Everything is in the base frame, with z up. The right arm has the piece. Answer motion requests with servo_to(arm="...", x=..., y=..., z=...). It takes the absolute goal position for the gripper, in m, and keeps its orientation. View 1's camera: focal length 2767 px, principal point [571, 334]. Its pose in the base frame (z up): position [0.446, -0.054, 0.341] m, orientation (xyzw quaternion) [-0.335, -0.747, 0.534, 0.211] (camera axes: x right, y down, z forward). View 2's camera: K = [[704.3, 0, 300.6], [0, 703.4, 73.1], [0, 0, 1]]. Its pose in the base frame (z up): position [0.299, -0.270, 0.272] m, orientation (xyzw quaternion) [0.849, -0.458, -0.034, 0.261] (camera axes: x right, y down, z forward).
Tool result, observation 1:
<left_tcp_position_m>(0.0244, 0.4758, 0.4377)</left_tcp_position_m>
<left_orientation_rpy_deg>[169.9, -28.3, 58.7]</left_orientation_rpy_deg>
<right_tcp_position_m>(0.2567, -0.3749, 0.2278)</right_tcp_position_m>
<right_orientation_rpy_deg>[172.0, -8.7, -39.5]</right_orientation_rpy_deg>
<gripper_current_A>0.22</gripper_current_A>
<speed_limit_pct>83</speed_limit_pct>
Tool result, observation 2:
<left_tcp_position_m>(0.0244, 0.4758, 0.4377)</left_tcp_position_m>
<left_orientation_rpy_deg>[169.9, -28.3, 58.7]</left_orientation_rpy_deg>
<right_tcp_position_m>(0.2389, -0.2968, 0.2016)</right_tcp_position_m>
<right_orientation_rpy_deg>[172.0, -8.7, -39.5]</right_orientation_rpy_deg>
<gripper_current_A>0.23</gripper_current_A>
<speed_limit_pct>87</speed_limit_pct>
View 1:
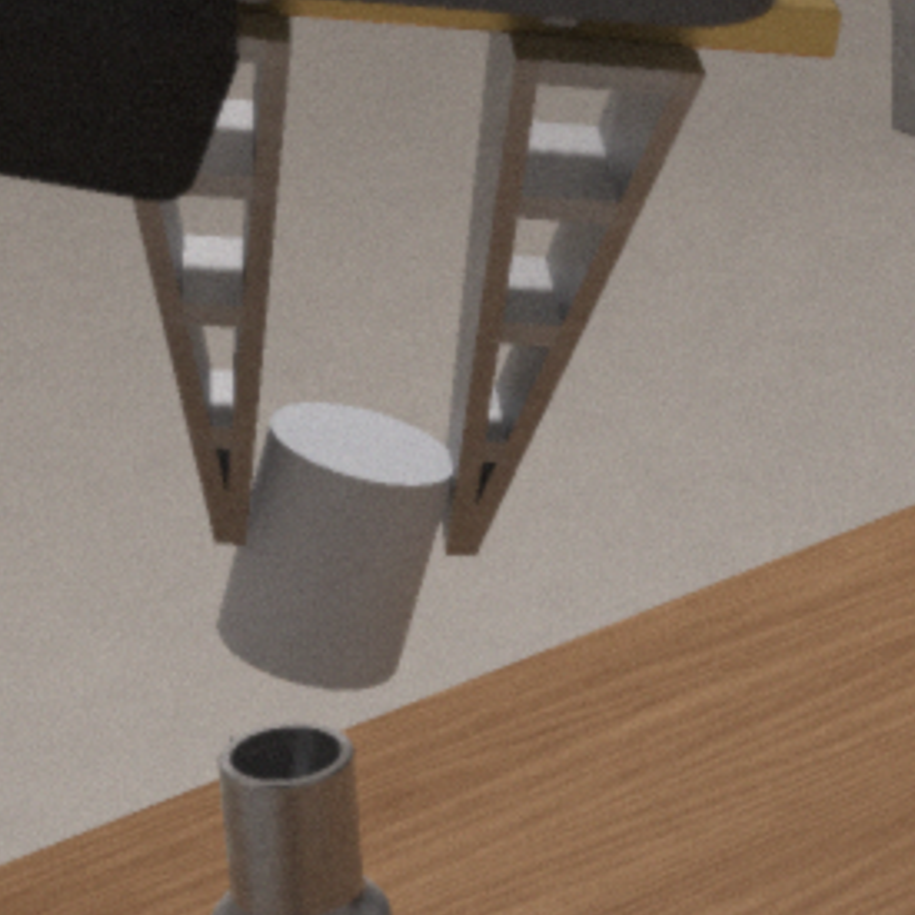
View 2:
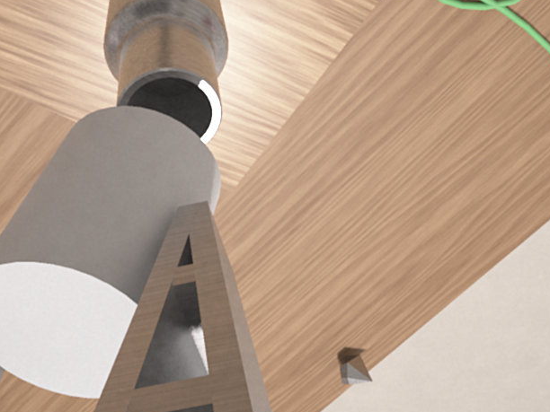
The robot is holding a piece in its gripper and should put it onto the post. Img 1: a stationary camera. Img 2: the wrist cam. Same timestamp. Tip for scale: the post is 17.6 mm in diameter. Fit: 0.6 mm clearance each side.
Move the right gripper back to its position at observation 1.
servo_to(arm="right", x=0.2567, y=-0.3749, z=0.2278)
